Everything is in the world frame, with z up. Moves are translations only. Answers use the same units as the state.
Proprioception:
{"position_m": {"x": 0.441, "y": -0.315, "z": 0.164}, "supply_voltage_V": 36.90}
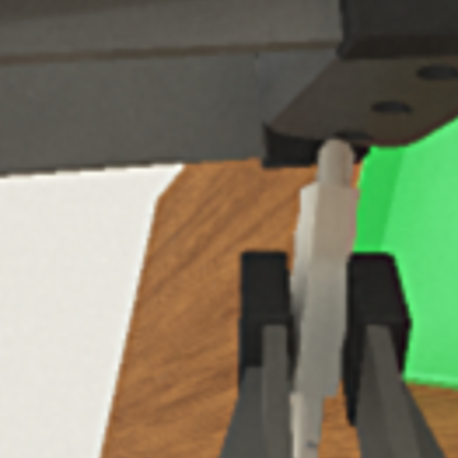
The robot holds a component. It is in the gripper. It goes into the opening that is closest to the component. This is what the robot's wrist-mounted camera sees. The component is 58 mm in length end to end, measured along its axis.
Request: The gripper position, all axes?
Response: {"x": 0.441, "y": -0.315, "z": 0.164}

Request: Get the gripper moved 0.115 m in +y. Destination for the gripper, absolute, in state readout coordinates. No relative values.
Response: {"x": 0.441, "y": -0.200, "z": 0.164}
